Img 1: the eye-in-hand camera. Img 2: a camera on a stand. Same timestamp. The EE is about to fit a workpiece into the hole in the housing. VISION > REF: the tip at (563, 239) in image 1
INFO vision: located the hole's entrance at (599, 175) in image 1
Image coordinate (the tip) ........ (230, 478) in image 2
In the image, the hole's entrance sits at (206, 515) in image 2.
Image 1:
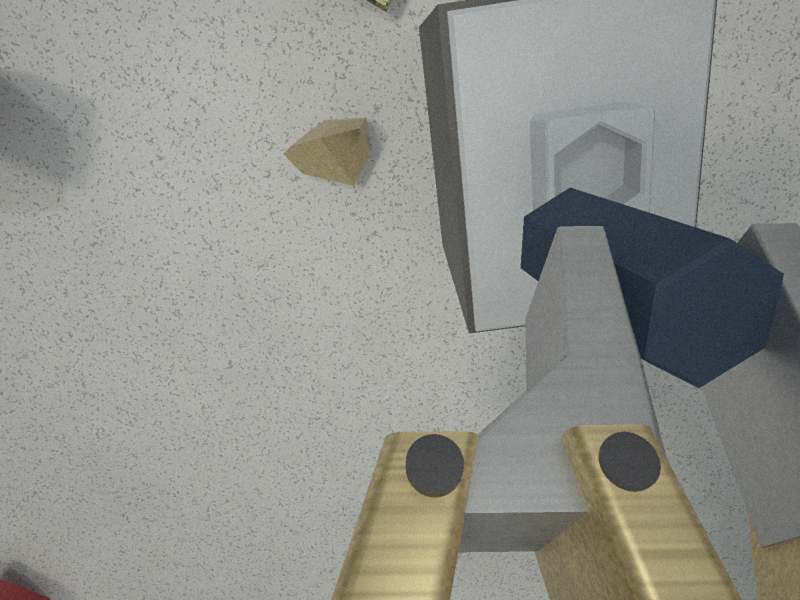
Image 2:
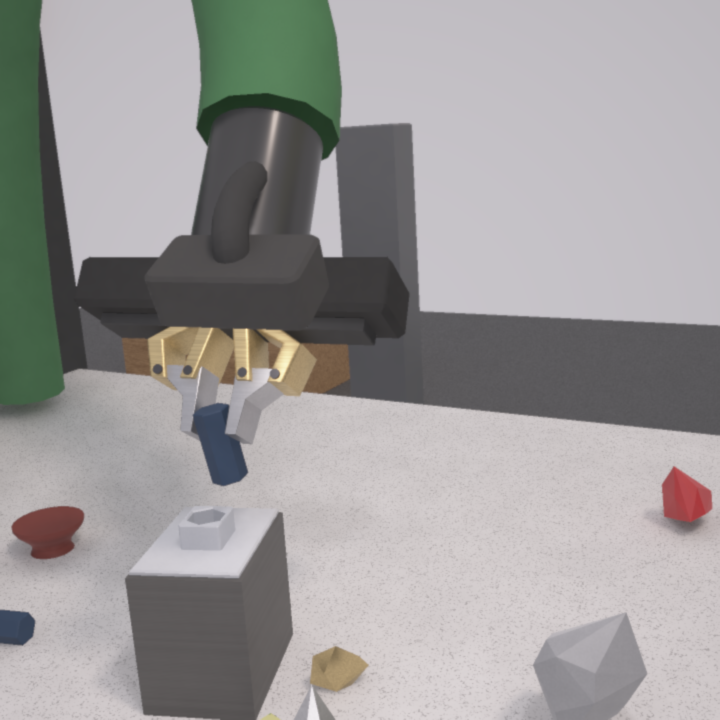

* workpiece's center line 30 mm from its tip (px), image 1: (691, 305)
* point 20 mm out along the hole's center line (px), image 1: (649, 201)
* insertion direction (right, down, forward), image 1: [-0.02, -0.40, 0.91]
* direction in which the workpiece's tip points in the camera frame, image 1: [-0.18, -0.34, 0.92]
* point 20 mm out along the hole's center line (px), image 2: (201, 473)
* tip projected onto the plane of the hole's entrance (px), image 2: (234, 510)
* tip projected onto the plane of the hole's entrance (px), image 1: (538, 214)

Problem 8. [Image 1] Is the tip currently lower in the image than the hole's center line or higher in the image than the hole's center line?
lower

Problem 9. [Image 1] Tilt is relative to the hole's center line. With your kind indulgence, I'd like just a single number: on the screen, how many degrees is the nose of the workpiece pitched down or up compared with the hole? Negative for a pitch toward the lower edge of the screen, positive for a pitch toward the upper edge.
-3°

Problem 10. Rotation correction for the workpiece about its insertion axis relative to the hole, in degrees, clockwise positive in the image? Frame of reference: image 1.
-7

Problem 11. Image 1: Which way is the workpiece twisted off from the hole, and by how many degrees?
Clockwise, 7°

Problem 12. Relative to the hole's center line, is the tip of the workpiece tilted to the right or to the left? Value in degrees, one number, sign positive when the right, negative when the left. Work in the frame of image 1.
-9

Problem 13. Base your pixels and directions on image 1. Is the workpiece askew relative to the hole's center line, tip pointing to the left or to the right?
left
